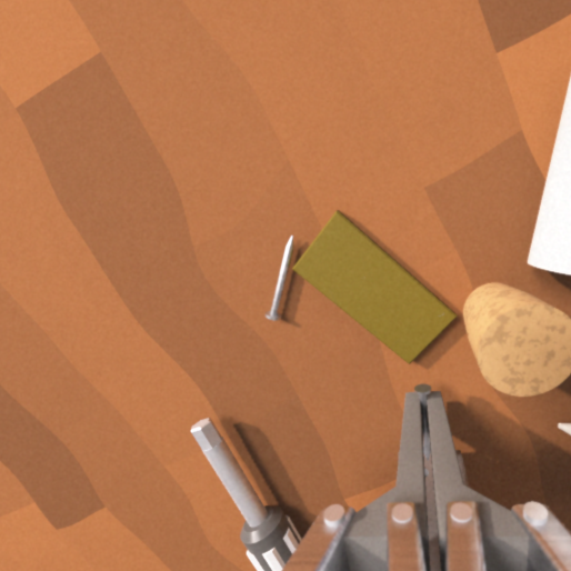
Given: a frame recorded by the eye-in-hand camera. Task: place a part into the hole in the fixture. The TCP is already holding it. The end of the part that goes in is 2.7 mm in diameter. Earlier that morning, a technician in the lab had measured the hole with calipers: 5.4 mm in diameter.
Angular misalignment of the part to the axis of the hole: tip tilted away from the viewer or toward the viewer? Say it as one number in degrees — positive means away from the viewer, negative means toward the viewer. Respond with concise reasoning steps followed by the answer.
If it were straight, the part would be seen about 50° from end-on
It's seen about 49° from end-on
Its back end leans 50 - 49 = 1° toward the viewer, so its tip points away from the viewer
So: +1
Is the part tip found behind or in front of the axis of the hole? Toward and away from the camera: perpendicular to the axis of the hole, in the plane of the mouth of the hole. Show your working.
Tip at (427, 460), hole at (421, 472)
Gap along the axis ≈ 4.2 mm
Pushed straight in, it lands at (428, 469)
Its miss has a component of 3.3 px away from the viewer
Scale that way ≈ 1.9 px/mm
Offset = 3.3 / 1.9 = 1.7 mm
So: Behind
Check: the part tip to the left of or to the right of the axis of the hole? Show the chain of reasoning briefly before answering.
Tip at (427, 460), hole at (421, 472)
Gap along the axis ≈ 4.2 mm
Pushed straight in, it lands at (428, 469)
Its miss has a component of 6.9 px to the right
Scale that way ≈ 2.65 px/mm
Offset = 6.9 / 2.65 = 2.6 mm
So: Right
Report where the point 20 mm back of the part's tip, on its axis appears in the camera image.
(424, 415)
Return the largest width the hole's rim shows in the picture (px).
14
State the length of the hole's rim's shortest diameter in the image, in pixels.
10
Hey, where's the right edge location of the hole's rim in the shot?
(428, 472)
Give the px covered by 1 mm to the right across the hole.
2.7
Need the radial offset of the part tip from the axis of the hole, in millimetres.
3.1
